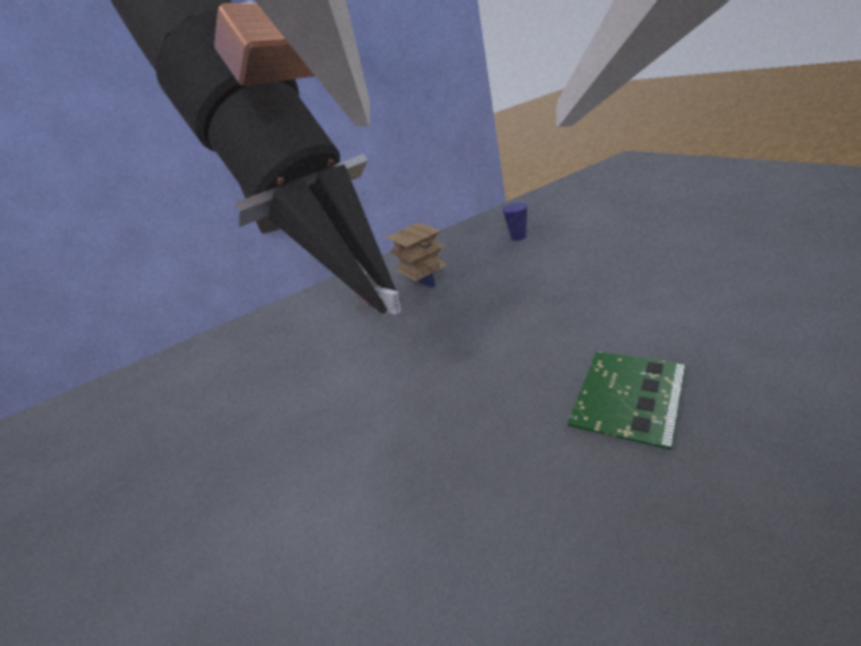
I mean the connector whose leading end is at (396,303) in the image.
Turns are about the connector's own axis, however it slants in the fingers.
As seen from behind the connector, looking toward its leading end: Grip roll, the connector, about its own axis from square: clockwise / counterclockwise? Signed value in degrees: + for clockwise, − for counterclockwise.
-11
